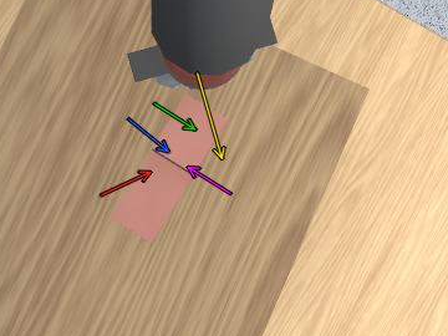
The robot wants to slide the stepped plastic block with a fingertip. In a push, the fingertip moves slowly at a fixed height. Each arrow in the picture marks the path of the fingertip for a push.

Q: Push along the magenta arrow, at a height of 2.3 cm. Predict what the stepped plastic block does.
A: It slides along with almost no turn.

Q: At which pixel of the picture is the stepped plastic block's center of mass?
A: (175, 159)

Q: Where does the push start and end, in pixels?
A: From (230, 193) to (188, 167)
